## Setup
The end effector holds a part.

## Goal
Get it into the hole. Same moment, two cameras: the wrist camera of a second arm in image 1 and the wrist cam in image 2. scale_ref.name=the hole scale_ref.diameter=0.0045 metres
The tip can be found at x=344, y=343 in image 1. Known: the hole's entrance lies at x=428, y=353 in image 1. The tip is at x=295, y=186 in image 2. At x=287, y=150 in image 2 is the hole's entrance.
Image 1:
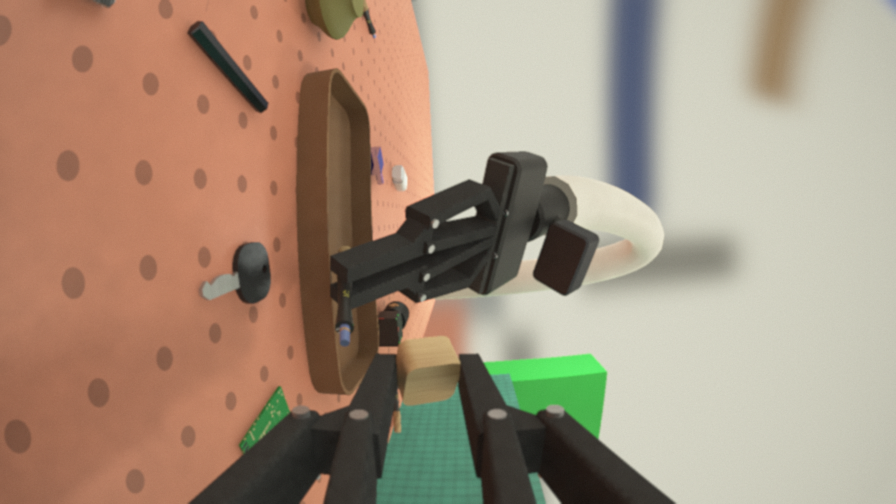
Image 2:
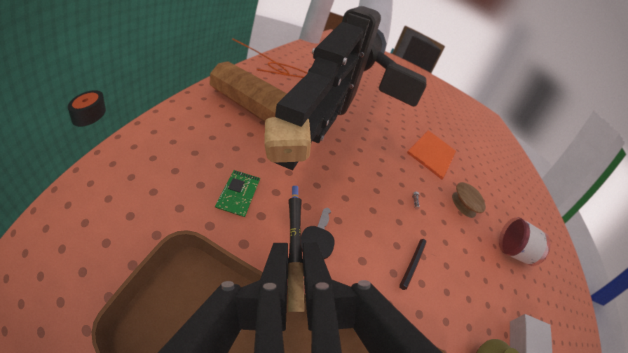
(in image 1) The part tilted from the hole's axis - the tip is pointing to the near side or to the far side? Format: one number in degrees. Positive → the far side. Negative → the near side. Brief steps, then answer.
Tip at x=344, y=343
30 mm back along its center line: x=344, y=297
If it were straight, that would be at x=337, y=295
The difference has a component of 4.1 px to the far side
At about 1.73 px/mm, that's 4.1 / 1.73 = 2.4 mm
Its back end leans asin(2.4 / 30) = 5° that way, so its tip points to the near side
Final answer: -5
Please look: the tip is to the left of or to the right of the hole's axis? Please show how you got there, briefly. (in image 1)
Tip at x=344, y=343, hole at x=428, y=353
Gap along the axis ≈ 6.4 mm
Pushed straight in, it lands at x=346, y=355
Its miss has a component of 78.8 px left
Scale that way ≈ 2.56 px/mm
Offset = 78.8 / 2.56 = 30.8 mm
Final answer: left
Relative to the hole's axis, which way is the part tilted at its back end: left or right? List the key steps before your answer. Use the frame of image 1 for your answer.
Tip at x=344, y=343
30 mm back along its center line: x=344, y=297
If it were straight, that would be at x=337, y=295
The difference has a component of 6.1 px right
At about 2.17 px/mm, that's 6.1 / 2.17 = 2.8 mm
Its back end leans asin(2.8 / 30) = 5° that way, so its tip points left
Final answer: right
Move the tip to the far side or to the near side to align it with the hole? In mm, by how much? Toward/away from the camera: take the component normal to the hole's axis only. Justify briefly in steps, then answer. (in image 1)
Image 1: tip at x=344, y=343, hole at x=428, y=353
Image 2: tip at x=295, y=186, hole at x=287, y=150
Let g be the gap along the axis, d the offset away from image 1's camera, and s the offset to the right in image 1
s ≈ -30.8 mm
In image 1 it looks 15.0 mm out along the axis: 0.78 g - 0.62 d - 0.08 s = 15.0
In image 2 it looks 3.7 mm across the axis (right is positive): -0.97 d + 0.26 s = 3.7
Solving: g = 6.5 mm, d = -12.1 mm
Final answer: 12.1 mm to the far side
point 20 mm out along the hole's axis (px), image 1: x=415, y=320
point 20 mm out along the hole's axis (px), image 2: x=289, y=188
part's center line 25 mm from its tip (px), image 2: x=295, y=225
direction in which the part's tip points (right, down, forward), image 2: [-0.04, -0.86, 0.51]
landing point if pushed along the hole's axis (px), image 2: x=294, y=177
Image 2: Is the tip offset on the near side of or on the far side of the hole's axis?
far side
